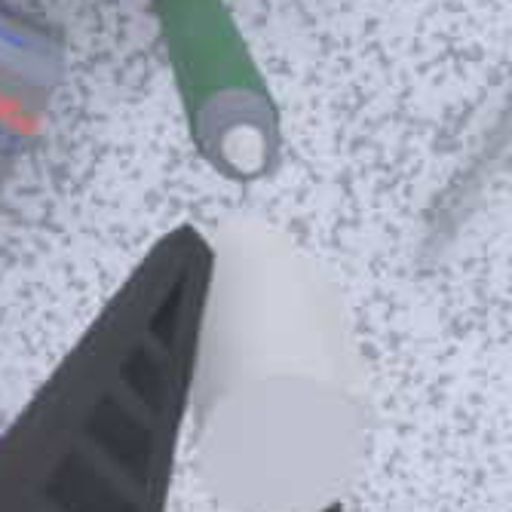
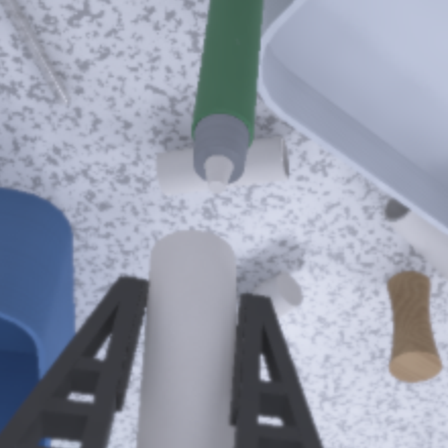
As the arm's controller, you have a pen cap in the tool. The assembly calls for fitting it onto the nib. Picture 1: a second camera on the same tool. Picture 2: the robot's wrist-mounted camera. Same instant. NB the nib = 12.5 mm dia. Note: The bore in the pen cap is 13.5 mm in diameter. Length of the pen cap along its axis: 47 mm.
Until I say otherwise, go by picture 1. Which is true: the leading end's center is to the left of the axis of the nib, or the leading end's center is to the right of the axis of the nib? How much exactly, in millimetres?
left, 5.5 mm
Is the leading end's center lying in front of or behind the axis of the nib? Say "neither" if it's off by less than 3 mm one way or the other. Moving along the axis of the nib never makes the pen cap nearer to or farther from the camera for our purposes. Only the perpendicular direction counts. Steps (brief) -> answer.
Picture 1: leading end at (246, 278), nib at (249, 160)
Picture 2: leading end at (193, 258), nib at (216, 187)
Let g be the gap along the axis, d the offset away from picture 1's camera, and s the offset to the right in picture 1
s ≈ -5.5 mm
In picture 1 it looks 13.7 mm out along the axis: 0.33 g + 0.94 d + 0.04 s = 13.7
In picture 2 it looks 13.7 mm out along the axis: 0.69 g - 0.25 d + 0.68 s = 13.7
Solving: g = 27.2 mm, d = 5.3 mm
Answer: behind
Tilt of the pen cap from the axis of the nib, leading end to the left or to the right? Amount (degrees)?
right, 2°
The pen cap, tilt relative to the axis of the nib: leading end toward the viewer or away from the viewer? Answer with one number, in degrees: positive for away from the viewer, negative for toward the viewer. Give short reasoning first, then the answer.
If it were straight, the pen cap would be seen about 24° from end-on
It's seen about 21° from end-on
Its tail end leans 24 - 21 = 3° toward the viewer, so its leading end points away from the viewer
Answer: 3
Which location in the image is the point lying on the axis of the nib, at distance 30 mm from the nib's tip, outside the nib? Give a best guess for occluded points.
(279, 236)
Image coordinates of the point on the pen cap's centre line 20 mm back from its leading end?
(259, 340)
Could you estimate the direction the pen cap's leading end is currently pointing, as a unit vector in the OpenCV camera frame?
[-0.19, -0.39, 0.90]
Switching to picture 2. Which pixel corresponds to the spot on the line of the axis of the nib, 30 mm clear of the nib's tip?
(204, 295)
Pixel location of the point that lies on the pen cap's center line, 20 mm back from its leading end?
(190, 343)
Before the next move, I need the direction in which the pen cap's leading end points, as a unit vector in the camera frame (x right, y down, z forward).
[-0.06, -0.78, 0.62]
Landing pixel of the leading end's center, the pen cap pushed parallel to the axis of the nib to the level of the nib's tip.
(205, 161)
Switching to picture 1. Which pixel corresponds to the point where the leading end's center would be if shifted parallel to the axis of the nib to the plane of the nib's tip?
(224, 205)
